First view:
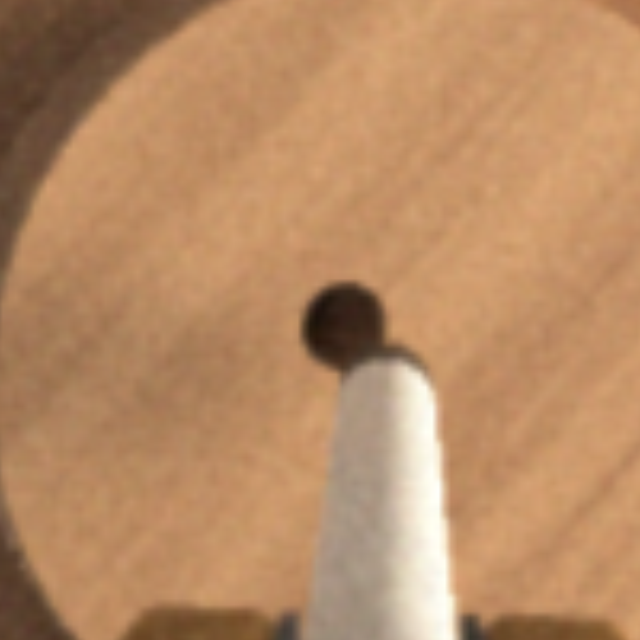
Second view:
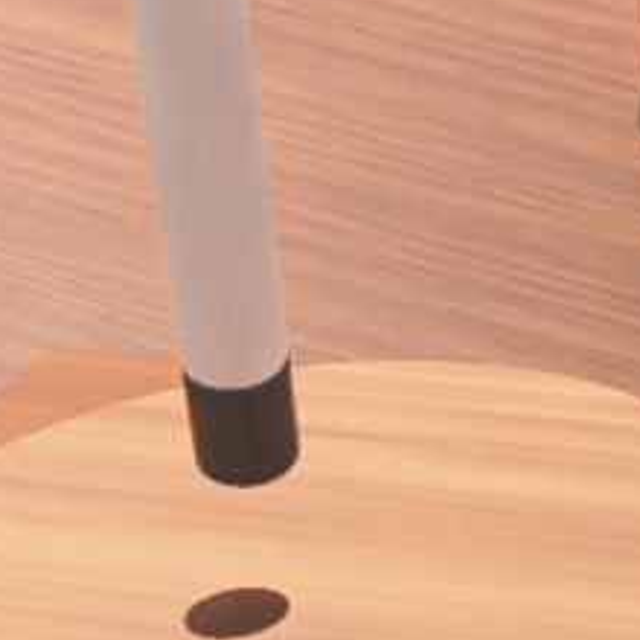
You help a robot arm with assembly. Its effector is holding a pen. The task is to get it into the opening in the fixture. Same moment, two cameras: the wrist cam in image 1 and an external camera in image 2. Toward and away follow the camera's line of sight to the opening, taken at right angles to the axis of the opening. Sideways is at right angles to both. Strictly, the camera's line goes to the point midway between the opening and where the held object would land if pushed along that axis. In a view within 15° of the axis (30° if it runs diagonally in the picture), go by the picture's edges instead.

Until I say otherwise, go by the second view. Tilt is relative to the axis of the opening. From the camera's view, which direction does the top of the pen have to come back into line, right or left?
Left

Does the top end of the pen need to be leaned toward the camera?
No

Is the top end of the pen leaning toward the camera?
Yes

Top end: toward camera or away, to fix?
away

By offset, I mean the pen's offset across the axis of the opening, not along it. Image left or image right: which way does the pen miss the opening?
Image right

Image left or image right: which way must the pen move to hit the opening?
Image left
